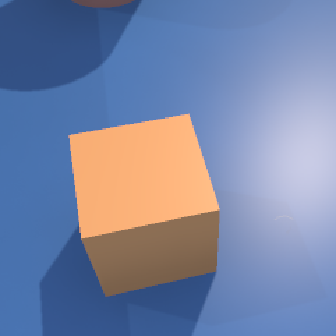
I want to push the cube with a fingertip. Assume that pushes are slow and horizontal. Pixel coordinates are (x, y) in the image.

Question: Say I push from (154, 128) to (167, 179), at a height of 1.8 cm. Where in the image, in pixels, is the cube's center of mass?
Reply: (146, 206)

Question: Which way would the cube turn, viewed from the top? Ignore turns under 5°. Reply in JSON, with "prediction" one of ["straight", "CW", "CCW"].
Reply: {"prediction": "CW"}
